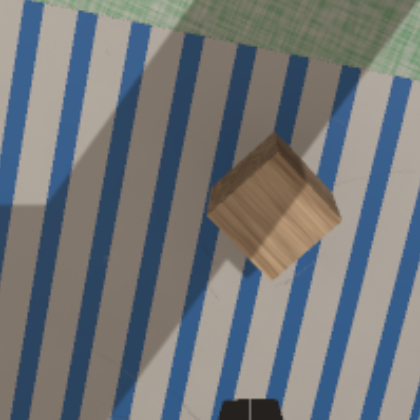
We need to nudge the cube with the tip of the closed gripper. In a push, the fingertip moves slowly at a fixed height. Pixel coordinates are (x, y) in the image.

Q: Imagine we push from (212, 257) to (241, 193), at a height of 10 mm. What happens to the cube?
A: It slides, and turns clockwise by about 35° (seen from above).
